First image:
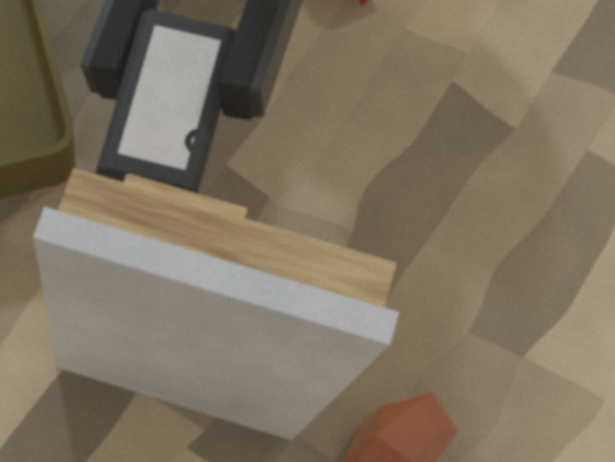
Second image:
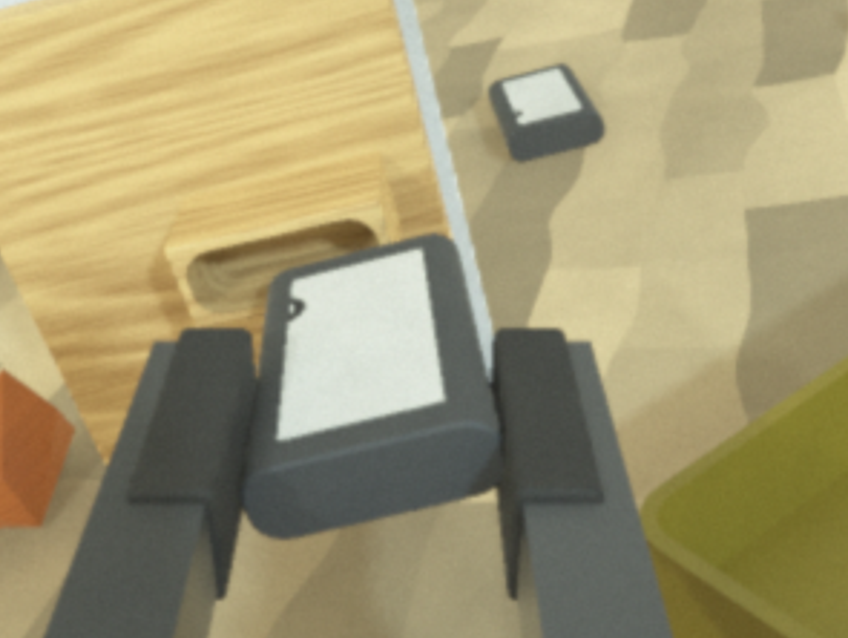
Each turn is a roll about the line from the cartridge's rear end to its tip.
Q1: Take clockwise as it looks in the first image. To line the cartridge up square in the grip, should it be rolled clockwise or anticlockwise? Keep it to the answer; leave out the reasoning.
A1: Anticlockwise
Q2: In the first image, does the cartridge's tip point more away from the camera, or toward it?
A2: Toward
